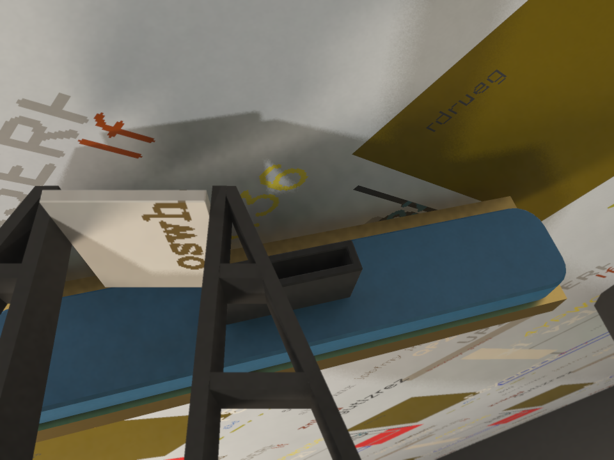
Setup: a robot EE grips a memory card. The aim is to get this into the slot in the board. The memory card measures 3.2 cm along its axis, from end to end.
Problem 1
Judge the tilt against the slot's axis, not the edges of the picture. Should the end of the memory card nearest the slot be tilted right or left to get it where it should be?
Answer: left
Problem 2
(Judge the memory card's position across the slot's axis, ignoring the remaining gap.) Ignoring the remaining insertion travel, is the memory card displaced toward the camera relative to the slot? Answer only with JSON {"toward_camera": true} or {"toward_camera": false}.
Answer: {"toward_camera": true}
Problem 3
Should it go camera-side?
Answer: No.
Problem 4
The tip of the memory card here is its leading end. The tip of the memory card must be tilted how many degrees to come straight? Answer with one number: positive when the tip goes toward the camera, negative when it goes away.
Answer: +3°
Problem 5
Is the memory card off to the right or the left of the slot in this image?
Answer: The left
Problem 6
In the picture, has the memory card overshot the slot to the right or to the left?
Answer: It has overshot to the left.
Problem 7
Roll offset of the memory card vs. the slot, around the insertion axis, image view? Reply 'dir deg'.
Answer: cw 16
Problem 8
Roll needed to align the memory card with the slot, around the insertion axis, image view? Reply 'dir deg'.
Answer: ccw 16
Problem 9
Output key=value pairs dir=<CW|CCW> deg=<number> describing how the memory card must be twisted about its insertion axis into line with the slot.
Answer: dir=CCW deg=16
